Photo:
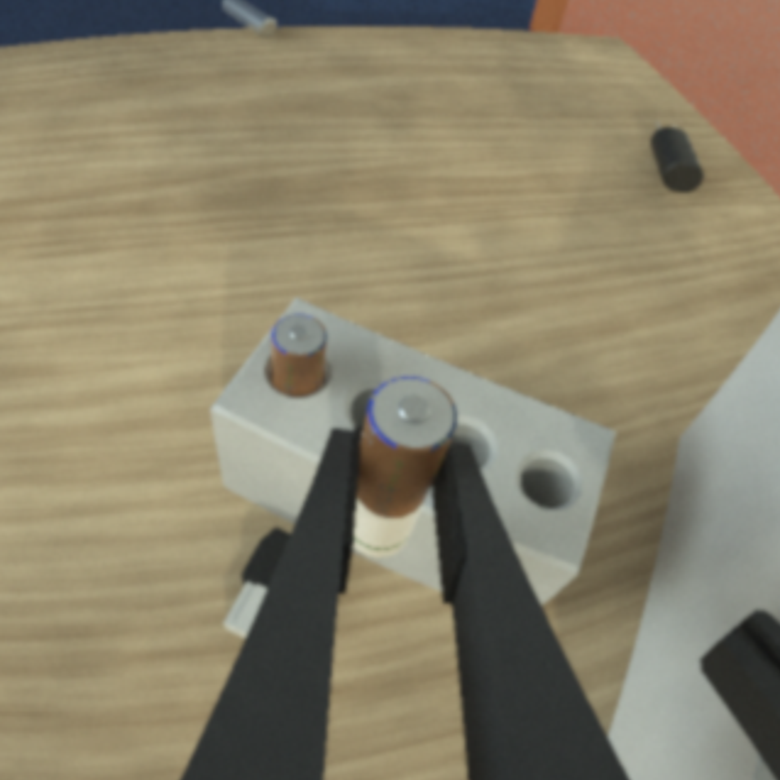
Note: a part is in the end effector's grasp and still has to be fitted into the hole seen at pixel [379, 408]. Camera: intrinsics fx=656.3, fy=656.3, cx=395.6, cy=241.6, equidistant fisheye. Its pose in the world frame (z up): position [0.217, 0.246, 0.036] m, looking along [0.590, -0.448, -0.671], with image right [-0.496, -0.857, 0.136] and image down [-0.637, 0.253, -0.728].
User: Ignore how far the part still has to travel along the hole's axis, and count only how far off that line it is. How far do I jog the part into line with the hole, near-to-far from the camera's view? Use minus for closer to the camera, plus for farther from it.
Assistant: +39 mm
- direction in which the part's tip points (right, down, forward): [-0.14, 0.72, 0.68]
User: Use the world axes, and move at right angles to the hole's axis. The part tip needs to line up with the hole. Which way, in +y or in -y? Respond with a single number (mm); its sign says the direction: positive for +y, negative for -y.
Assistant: -21
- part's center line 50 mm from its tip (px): (413, 411)
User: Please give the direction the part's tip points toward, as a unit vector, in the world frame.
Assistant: [0.01, 0.00, -1.00]
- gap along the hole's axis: 12 mm
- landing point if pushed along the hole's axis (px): (371, 546)
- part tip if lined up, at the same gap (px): (384, 383)
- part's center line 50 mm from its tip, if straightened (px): (412, 408)
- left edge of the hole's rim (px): (351, 401)
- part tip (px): (377, 527)
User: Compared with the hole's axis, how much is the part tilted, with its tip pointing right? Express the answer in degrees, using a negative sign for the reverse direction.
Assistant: -0.2
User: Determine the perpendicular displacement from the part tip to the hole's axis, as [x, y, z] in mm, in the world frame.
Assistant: [33.8, -20.9, 0.0]
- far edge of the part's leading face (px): (383, 500)
